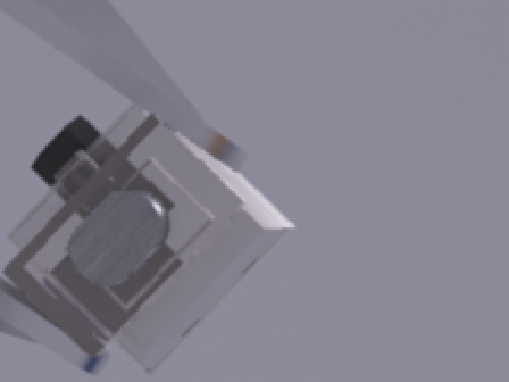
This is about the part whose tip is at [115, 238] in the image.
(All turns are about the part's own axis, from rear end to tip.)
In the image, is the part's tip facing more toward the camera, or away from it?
Toward
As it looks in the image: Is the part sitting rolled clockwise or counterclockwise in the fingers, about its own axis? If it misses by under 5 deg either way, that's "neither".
Clockwise
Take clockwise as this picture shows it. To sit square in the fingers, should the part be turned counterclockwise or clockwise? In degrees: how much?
9 deg counterclockwise
